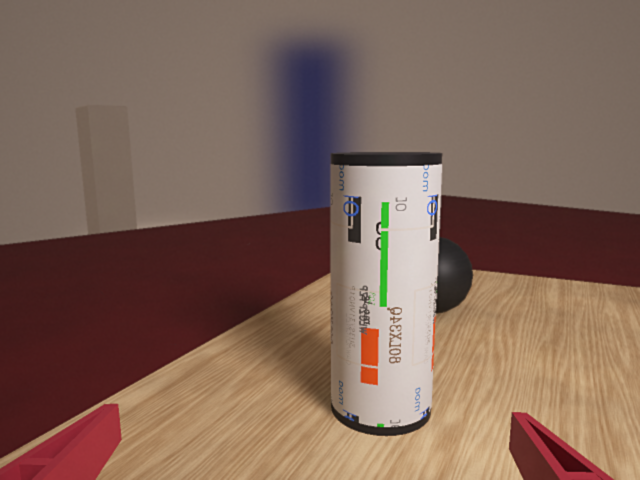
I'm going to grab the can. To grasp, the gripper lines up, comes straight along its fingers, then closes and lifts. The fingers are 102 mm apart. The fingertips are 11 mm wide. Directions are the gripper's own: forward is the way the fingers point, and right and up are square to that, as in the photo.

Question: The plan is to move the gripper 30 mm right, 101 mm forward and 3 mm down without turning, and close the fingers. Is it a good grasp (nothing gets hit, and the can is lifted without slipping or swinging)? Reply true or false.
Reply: false

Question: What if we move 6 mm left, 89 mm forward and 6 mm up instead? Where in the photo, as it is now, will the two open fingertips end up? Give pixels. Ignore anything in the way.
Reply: (195, 295) and (428, 297)
